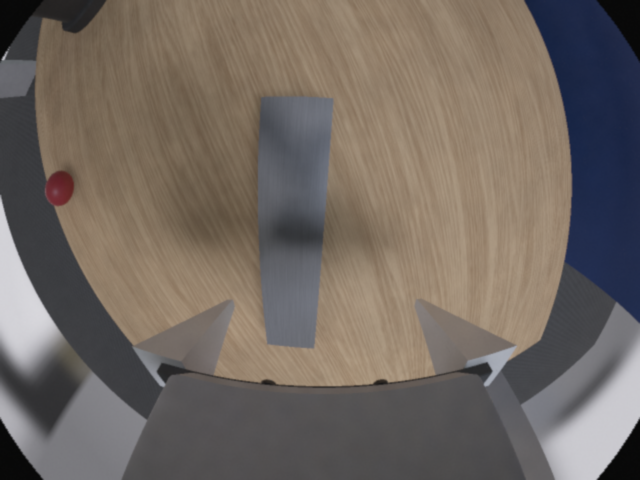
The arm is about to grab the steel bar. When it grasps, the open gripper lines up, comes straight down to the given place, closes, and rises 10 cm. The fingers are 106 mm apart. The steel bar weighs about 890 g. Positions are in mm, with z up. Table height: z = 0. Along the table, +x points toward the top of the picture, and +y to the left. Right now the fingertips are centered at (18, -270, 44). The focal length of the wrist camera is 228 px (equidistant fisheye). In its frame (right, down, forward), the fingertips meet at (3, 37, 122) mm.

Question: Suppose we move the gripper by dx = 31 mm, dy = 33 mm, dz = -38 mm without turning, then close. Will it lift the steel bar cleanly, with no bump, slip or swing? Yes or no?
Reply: Yes

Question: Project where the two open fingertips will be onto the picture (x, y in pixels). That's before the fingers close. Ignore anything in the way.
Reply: (202, 230) and (355, 228)

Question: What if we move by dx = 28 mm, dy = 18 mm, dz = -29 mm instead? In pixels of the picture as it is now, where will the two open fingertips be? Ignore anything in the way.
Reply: (217, 240) and (380, 239)

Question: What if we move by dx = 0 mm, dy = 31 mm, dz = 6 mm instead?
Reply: (186, 303) and (364, 311)

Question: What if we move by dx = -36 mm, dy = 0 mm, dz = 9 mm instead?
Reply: (242, 353) and (406, 353)

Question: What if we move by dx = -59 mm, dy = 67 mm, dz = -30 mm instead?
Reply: (191, 327) and (305, 337)
